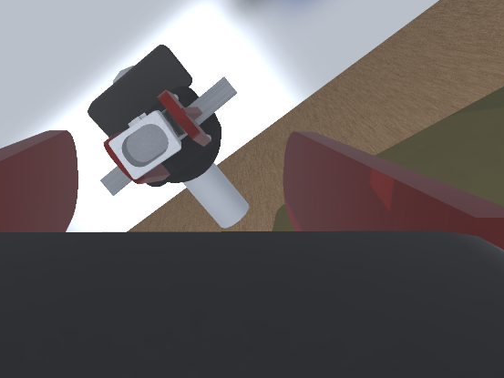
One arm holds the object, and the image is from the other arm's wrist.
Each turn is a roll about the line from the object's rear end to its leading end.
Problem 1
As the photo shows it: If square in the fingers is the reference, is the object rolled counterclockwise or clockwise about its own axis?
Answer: clockwise
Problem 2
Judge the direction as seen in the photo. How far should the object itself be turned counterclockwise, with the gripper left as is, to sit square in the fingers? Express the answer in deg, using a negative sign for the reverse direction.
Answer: 6
